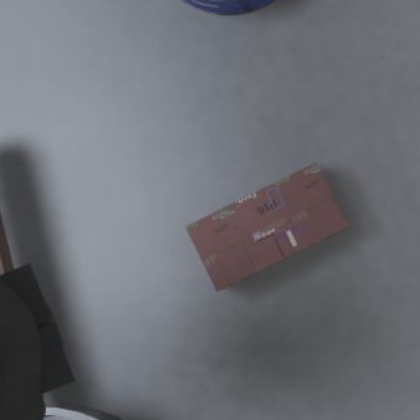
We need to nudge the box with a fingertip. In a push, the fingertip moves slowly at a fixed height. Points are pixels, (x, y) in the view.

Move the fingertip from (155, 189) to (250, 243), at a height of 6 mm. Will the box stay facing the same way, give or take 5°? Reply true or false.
false
